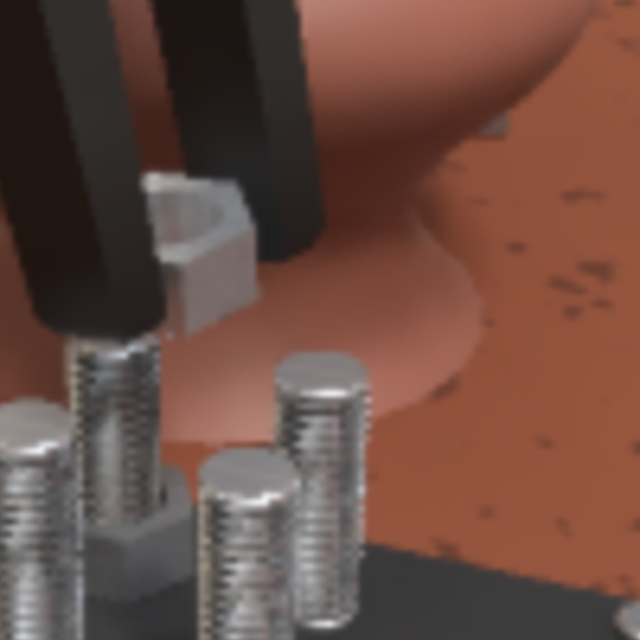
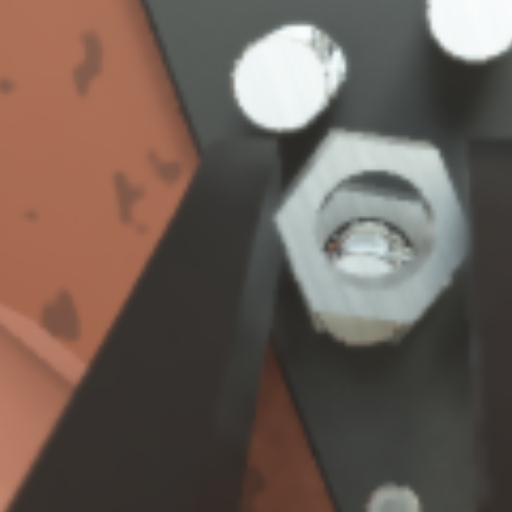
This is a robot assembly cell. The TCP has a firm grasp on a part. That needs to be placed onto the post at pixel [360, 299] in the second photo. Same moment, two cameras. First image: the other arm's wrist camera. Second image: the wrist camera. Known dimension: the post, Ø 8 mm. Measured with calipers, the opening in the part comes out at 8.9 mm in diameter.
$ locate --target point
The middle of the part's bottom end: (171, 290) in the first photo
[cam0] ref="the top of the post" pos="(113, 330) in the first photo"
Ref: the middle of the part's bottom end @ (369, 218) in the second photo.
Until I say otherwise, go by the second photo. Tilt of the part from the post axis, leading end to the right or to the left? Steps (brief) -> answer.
Leading end at (369, 218)
10 mm back along its center line: (378, 237)
If it were straight, that would be at (363, 237)
The difference has a component of 14.4 px to the right
At about 14.08 px/mm, that's 14.4 / 14.08 = 1.0 mm
Its rear end leans asin(1.0 / 10) = 6° that way, so its leading end points to the left
=> Left
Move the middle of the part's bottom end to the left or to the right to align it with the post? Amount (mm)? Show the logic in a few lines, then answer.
Leading end at (369, 218), post at (360, 299)
Gap along the axis ≈ 6.7 mm
Pushed straight on, it lands at (372, 207)
Its miss has a component of 11.9 px to the right
Scale that way ≈ 12.48 px/mm
Offset = 11.9 / 12.48 = 1.0 mm
=> 1.0 mm left
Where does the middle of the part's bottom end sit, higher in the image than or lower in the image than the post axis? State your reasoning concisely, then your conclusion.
Leading end at (369, 218), post at (360, 299)
Gap along the axis ≈ 6.7 mm
Pushed straight on, it lands at (372, 207)
Its miss has a component of 91.9 px toward the top of the picture
Scale that way ≈ 12.35 px/mm
Offset = 91.9 / 12.35 = 7.4 mm
=> Higher
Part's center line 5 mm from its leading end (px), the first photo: (166, 237)
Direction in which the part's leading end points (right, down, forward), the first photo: [0.06, 0.84, 0.54]
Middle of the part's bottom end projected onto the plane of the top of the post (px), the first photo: (171, 364)
